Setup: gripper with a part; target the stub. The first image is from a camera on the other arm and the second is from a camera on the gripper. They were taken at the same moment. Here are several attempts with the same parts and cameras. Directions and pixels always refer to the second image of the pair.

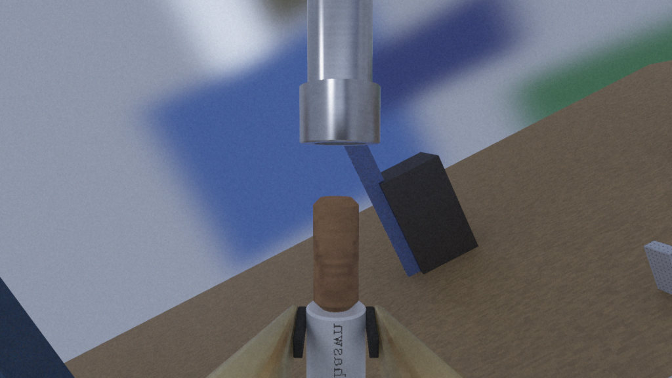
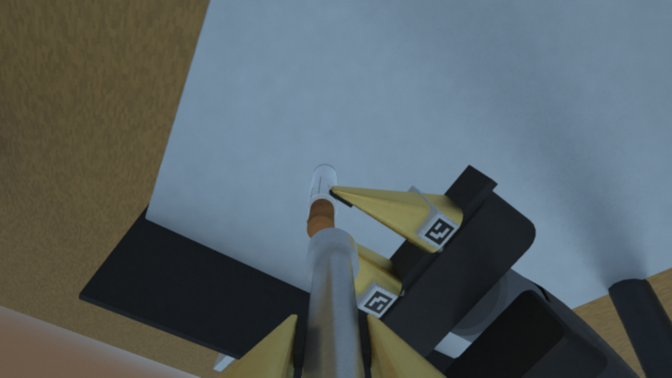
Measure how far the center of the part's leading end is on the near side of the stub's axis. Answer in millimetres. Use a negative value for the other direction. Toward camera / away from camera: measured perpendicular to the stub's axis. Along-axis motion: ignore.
-2

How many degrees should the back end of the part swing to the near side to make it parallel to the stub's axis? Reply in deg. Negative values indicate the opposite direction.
0
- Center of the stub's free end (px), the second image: (320, 231)

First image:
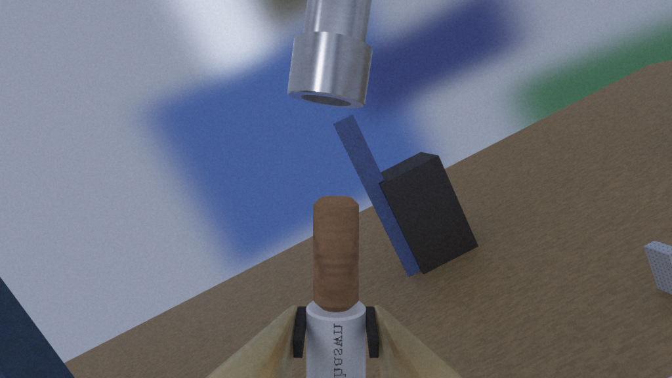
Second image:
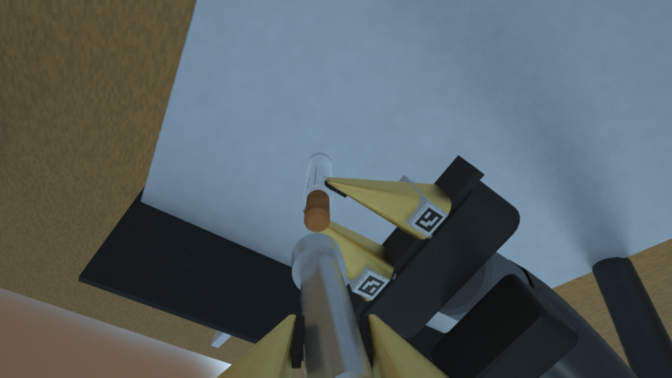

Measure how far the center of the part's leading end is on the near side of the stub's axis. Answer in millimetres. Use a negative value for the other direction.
-3

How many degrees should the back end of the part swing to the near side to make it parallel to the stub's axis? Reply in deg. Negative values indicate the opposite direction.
-6
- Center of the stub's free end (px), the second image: (316, 222)
